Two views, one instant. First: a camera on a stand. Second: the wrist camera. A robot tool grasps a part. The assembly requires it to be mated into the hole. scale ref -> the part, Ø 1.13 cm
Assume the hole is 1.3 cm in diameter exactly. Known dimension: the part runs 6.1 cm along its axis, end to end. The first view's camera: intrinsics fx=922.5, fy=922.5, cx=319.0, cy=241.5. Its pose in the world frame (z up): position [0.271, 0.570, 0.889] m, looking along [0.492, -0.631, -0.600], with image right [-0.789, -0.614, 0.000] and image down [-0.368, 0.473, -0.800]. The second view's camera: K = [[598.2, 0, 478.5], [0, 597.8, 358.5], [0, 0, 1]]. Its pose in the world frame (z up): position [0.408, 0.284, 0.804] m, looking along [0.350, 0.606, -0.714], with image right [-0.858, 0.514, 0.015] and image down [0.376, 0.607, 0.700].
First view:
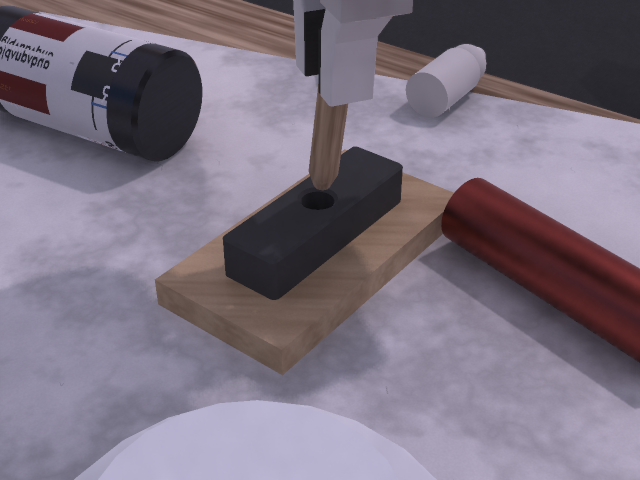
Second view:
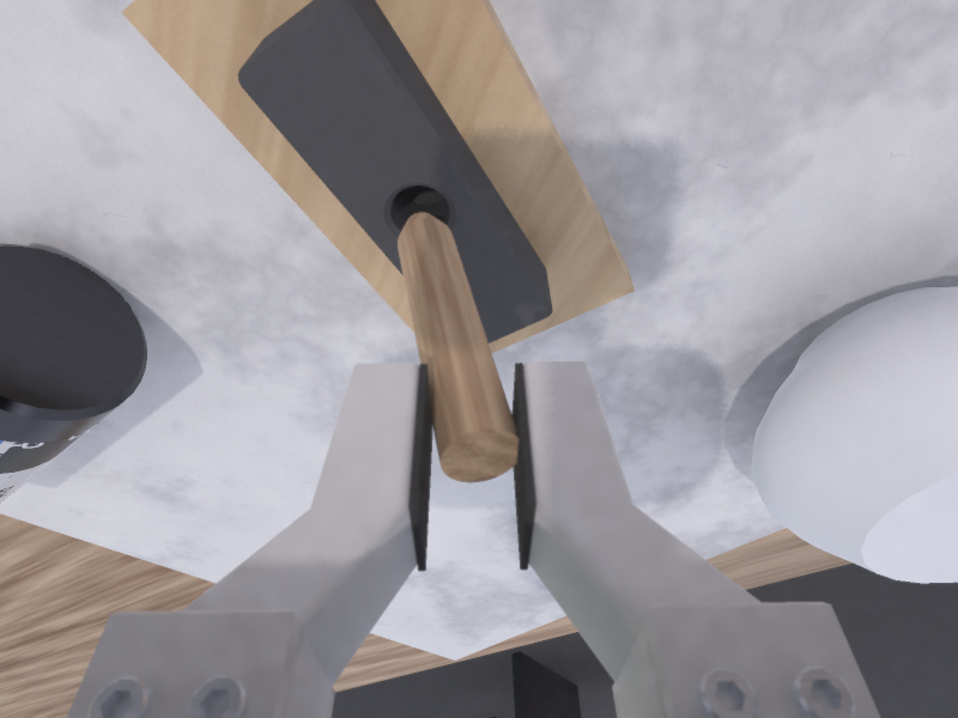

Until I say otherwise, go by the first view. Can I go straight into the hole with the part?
Not yet. Tilt the part's rear end 5 degrees to the left and 10 degrees further from the camera, pivoting on its tip. Shift the part 1.6 mm to the left. Then push it straight in.
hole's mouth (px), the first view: (317, 198)
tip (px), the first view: (321, 184)
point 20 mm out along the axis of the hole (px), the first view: (317, 153)
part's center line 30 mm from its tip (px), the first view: (329, 123)
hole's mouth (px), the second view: (419, 215)
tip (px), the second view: (421, 226)
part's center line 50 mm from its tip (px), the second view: (466, 397)
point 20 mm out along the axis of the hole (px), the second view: (414, 270)
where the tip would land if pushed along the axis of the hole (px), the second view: (422, 210)
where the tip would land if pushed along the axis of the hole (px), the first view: (321, 198)
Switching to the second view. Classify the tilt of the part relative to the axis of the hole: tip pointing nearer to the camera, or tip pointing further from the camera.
further
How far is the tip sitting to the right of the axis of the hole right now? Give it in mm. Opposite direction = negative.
0.5
